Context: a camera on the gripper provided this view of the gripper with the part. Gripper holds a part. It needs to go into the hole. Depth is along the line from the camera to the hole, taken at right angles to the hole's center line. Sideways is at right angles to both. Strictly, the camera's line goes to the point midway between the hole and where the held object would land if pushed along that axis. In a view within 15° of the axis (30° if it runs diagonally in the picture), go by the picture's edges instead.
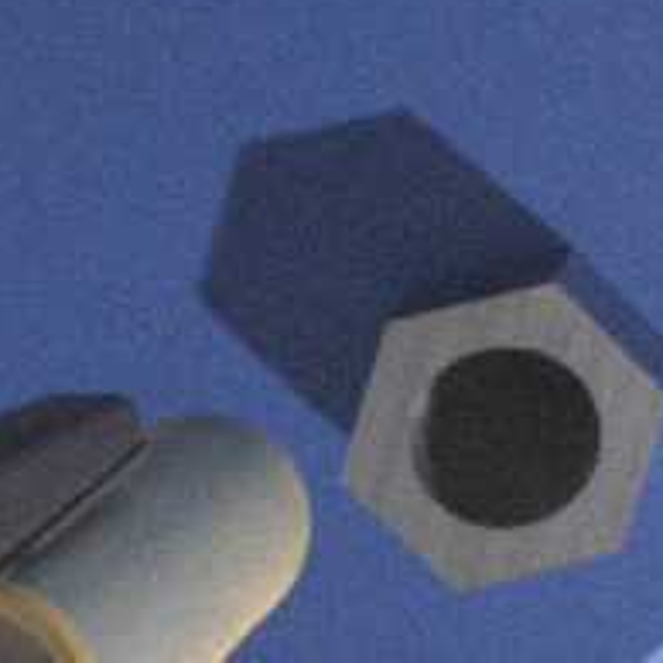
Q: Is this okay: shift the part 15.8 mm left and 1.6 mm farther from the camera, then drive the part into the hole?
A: Not yet. That move goes the wrong way. Tilt the part's tail end 8° right, pivoting on its tip. Shift the part 15.8 mm right and 1.6 mm farther from the camera. Then slide it straight in.

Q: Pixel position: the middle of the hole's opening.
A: x=505, y=438

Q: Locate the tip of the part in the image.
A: x=199, y=522

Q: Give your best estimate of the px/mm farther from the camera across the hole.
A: 11.5

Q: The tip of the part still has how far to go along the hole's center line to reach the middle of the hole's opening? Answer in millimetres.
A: 30.1 mm

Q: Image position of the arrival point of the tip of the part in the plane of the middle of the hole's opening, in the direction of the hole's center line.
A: x=351, y=334

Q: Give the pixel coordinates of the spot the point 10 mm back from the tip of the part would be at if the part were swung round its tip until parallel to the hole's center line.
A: x=125, y=615
